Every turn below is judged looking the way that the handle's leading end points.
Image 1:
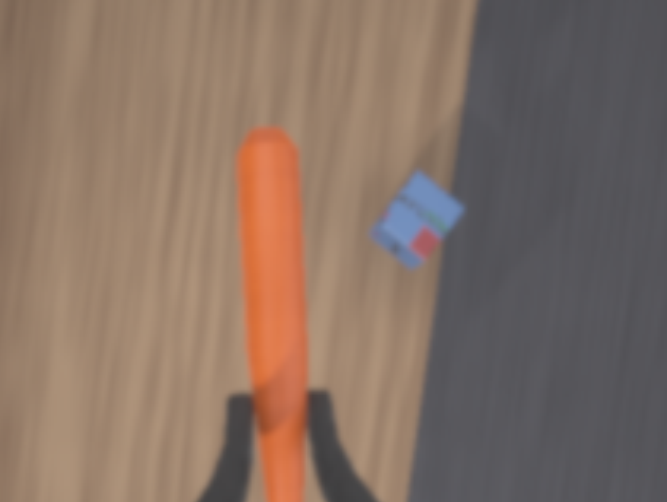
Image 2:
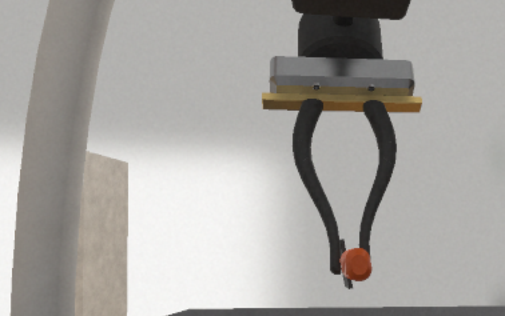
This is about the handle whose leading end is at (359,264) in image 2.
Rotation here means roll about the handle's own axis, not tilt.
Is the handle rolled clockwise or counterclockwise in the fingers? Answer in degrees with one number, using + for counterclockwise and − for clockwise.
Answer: -10
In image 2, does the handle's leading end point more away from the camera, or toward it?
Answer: Toward
